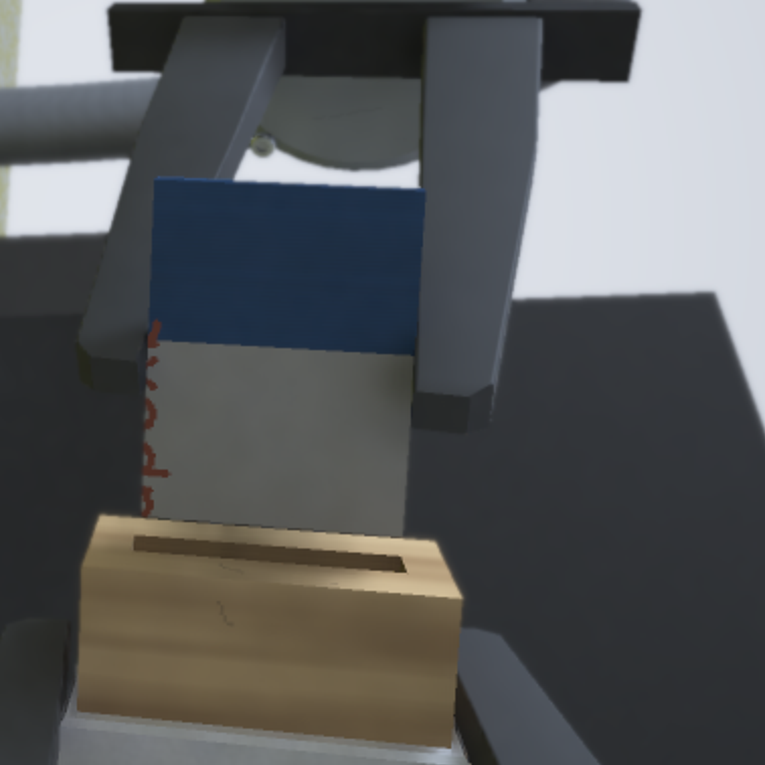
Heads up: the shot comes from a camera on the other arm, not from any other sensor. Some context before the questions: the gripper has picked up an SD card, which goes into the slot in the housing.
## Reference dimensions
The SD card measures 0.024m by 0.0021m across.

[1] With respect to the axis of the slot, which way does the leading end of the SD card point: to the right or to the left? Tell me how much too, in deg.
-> 0°
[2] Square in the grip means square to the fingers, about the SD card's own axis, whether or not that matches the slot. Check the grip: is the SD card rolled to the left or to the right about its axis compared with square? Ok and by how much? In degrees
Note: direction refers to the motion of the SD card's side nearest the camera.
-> right, 10°
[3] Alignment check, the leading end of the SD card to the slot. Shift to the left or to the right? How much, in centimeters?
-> left, 0.02 cm
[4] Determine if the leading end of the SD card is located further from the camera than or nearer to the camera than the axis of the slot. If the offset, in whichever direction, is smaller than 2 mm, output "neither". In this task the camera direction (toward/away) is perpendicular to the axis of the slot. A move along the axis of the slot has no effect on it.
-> neither
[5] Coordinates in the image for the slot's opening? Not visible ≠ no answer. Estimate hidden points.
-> x=266, y=553
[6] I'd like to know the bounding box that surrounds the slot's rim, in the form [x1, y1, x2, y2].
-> [130, 534, 407, 573]
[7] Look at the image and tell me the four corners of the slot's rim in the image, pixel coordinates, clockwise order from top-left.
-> x=134, y=534, x=400, y=556, x=407, y=573, x=130, y=550
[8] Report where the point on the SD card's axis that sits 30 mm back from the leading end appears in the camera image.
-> x=286, y=204
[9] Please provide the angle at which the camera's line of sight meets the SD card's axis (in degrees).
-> 67°
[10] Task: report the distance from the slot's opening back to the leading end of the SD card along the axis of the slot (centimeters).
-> 0.29 cm
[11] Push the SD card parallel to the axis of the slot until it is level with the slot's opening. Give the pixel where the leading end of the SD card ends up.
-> x=268, y=553
